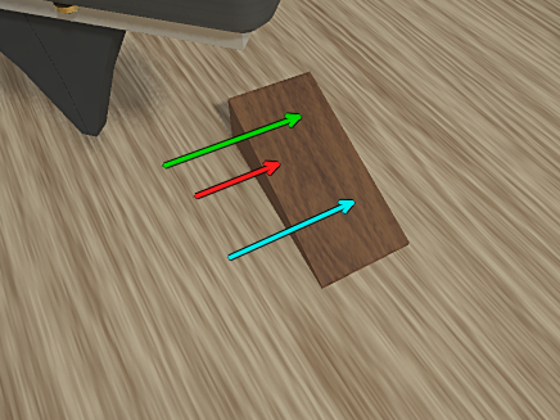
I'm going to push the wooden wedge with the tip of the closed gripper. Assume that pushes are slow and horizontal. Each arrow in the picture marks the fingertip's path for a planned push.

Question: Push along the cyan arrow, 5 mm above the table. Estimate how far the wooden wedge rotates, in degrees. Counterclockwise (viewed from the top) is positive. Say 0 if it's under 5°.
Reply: 35
